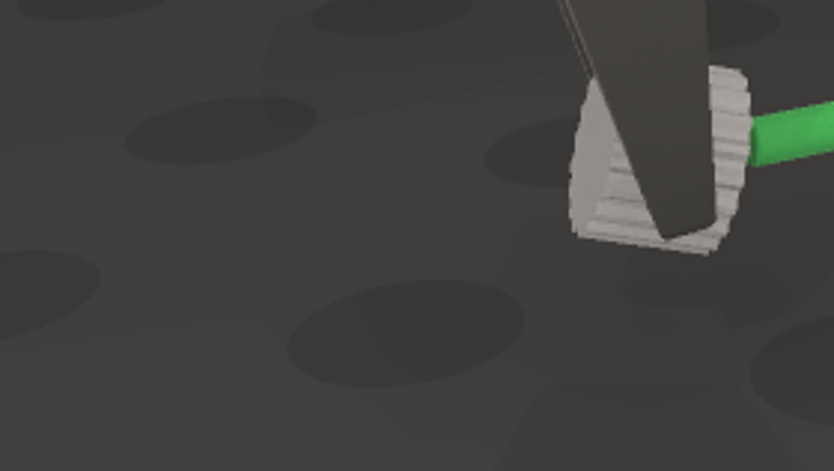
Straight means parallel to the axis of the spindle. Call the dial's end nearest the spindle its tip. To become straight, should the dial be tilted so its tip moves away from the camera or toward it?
It should be tilted so its tip moves away from the camera.
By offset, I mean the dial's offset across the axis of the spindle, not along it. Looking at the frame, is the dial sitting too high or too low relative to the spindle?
Too low
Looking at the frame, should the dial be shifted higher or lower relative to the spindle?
Higher
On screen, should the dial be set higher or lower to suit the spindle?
higher
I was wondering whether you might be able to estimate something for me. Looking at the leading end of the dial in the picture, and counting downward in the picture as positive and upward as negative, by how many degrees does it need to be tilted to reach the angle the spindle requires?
-20°
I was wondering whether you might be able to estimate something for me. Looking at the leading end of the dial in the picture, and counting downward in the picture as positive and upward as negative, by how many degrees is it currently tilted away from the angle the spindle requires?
+20°
